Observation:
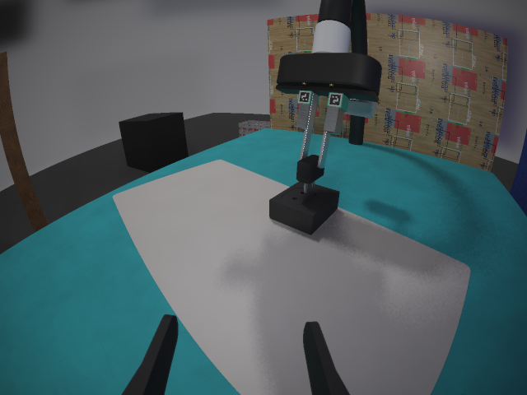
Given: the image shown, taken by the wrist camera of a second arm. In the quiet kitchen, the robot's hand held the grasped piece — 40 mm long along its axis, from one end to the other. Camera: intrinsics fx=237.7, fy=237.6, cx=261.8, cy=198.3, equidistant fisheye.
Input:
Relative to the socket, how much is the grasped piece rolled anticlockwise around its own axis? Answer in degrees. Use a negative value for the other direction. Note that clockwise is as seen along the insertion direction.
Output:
0
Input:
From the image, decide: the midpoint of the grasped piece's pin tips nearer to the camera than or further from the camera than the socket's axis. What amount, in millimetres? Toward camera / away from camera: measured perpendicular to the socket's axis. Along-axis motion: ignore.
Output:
Unclear from this view: probably between 4 mm nearer and 7 mm further. I'd look again from closer, or from another side.
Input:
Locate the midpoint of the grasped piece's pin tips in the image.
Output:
(309, 189)
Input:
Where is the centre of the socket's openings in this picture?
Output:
(298, 195)
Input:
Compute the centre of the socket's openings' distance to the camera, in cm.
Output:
29.9 cm
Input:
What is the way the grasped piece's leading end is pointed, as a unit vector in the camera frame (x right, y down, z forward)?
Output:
[-0.01, 0.88, 0.48]
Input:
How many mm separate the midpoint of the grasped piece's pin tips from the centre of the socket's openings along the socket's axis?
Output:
8 mm
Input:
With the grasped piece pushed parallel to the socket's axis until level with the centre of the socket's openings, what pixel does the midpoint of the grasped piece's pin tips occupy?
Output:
(308, 195)
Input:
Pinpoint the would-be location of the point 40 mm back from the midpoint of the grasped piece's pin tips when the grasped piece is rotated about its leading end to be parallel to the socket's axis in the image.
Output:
(310, 159)
